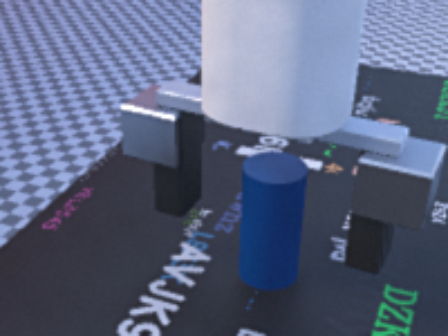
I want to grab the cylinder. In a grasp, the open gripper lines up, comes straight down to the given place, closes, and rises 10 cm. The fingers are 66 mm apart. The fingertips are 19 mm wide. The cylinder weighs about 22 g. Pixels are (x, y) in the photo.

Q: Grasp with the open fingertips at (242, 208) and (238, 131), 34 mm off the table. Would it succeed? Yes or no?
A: No
